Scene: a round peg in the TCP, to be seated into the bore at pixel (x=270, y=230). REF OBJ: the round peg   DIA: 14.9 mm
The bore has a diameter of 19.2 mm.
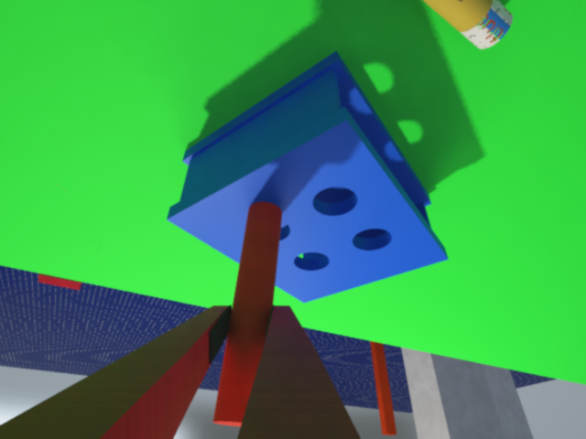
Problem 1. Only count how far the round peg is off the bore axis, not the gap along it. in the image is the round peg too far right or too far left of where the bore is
too far left
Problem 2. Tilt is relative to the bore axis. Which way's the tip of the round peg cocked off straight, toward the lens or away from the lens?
Toward
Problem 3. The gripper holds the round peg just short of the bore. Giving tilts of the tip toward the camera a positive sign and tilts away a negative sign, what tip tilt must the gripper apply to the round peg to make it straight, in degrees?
-3°
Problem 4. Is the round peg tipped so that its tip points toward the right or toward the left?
Its tip points toward the right.
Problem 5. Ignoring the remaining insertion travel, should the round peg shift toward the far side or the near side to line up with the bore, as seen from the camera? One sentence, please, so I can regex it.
It should shift toward the far side.
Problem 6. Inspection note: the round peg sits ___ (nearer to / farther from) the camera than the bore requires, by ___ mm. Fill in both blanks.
Nearer to, 14.8 mm
